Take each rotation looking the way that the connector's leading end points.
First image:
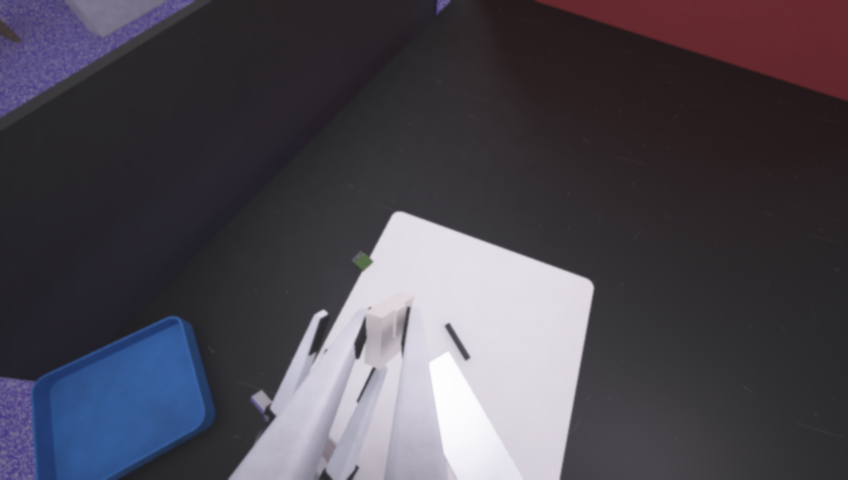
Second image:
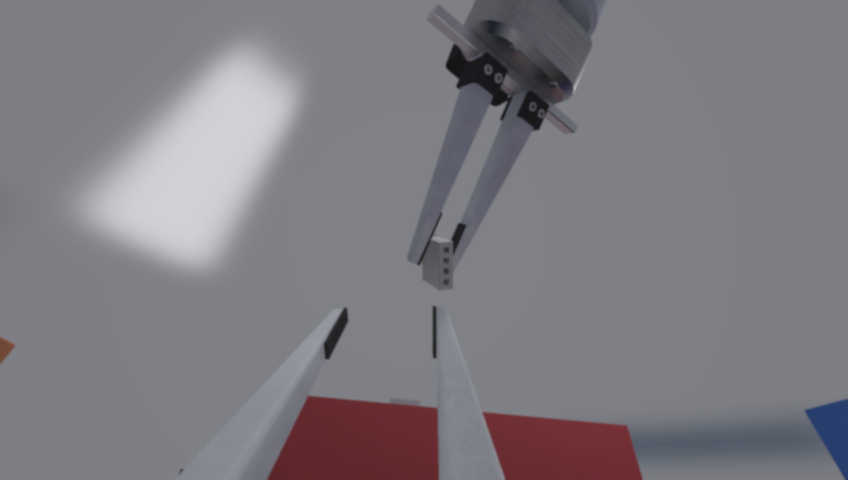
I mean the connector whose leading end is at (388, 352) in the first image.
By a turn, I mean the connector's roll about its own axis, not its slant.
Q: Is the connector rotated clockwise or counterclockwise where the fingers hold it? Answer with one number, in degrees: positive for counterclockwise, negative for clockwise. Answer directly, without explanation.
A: -26.0

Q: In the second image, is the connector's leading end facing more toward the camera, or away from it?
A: toward

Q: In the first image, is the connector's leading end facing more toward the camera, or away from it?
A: away

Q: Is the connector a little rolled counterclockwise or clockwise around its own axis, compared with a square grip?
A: clockwise
